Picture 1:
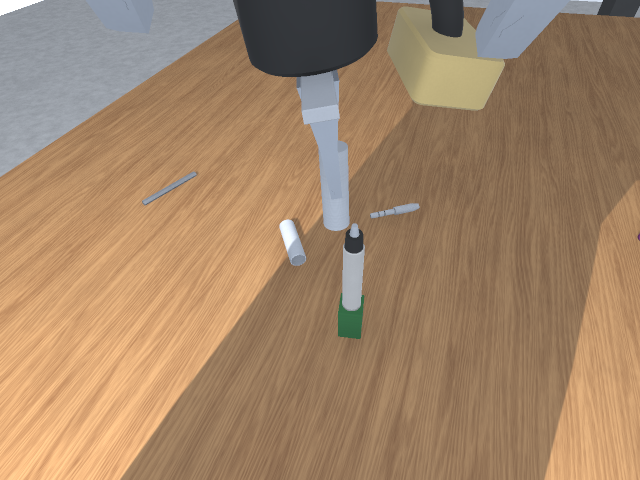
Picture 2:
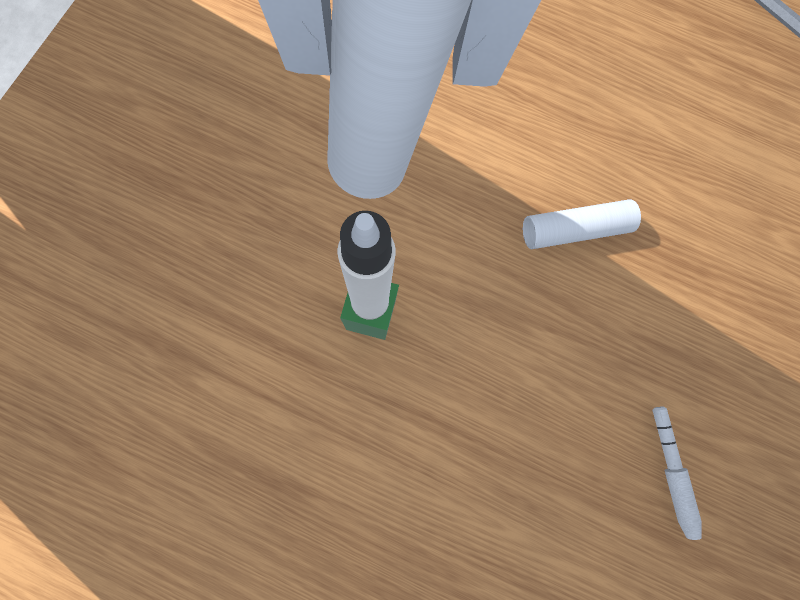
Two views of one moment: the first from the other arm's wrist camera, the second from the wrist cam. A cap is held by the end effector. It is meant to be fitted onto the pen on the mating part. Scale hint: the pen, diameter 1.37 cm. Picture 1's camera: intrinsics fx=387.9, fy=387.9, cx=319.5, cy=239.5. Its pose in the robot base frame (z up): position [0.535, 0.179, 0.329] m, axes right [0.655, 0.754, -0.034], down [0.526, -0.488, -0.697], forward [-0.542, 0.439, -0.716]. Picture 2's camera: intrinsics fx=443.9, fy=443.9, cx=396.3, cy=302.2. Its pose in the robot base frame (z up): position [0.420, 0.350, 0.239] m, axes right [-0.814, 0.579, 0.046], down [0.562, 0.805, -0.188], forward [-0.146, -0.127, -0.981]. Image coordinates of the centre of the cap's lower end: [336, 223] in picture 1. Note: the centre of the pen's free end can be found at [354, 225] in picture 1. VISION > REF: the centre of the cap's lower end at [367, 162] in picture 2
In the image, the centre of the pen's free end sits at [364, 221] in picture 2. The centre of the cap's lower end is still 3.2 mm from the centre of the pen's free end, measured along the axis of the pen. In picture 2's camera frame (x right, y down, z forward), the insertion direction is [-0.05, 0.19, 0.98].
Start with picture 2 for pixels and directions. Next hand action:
Swing the cap's upper end 7 degrees left, pivoting on its lower end. Move the cap 1.2 mm left and 12.5 mm toward the camera. Then guide it straight on.
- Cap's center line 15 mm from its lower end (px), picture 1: [335, 204]
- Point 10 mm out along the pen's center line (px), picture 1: [355, 214]
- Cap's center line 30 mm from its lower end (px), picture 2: [386, 64]
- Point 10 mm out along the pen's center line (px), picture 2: [363, 203]
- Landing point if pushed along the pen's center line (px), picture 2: [367, 169]
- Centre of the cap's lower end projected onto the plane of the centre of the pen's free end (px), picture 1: [336, 226]
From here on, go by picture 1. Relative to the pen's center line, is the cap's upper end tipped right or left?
Left
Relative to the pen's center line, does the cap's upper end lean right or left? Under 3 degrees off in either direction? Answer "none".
none
